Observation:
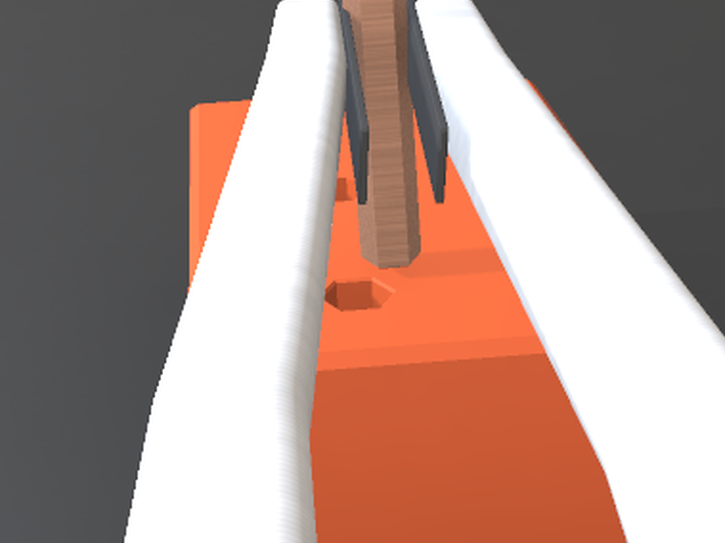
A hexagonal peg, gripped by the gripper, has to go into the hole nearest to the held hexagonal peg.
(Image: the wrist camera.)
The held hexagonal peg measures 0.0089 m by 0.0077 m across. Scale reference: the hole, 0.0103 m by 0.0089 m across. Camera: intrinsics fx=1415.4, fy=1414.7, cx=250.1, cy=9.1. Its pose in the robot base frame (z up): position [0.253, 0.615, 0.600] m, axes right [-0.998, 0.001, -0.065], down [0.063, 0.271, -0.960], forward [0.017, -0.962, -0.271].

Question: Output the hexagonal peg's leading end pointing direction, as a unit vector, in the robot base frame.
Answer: [-0.03, -0.04, -1.00]
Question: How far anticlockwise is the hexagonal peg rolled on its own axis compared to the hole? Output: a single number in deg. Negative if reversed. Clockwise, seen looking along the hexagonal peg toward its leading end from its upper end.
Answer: -2
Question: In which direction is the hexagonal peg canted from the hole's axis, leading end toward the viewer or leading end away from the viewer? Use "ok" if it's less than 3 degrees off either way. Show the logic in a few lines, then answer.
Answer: If it were straight, the hexagonal peg would be seen about 64° from end-on
It's seen about 62° from end-on
Its upper end leans 64 - 62 = 2° toward the viewer, so its leading end points away from the viewer
Answer: ok
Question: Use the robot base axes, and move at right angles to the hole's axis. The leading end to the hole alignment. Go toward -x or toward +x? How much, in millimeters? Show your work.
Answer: Move to the right ≈ -5.2 mm, along [-1.00, 0.06, 0.00]
Move away from the viewer ≈ -7.8 mm, along [-0.06, -1.00, 0.00]
x: -5.2 × -1.0 + -7.8 × -0.06 = 5.7 mm
Answer: +x, 5.7 mm
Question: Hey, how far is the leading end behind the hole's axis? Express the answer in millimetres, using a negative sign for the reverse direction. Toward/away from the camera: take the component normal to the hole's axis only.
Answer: 7.8
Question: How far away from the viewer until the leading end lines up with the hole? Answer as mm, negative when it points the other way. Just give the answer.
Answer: -7.8
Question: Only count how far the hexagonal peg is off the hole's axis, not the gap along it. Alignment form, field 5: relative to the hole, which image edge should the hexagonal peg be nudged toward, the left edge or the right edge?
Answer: Left edge
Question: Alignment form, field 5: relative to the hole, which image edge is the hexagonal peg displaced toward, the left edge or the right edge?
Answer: Right edge
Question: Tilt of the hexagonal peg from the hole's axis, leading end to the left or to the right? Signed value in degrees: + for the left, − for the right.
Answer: -1
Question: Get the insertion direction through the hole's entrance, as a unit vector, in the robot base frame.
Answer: [0.00, 0.00, -1.00]
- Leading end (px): [391, 256]
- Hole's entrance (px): [357, 293]
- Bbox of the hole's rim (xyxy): [323, 278, 391, 309]
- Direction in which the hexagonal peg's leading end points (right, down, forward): [0.09, 0.95, 0.31]
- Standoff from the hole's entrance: 1.9 mm
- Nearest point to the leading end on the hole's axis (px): [356, 281]
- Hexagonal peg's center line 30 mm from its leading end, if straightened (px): [383, 62]
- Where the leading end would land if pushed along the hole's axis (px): [391, 267]
